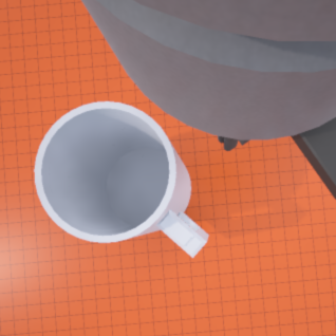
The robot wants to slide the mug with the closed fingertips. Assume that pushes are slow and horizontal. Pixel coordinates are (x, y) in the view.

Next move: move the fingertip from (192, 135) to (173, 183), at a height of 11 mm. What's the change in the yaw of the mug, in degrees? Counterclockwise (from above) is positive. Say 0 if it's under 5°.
-15
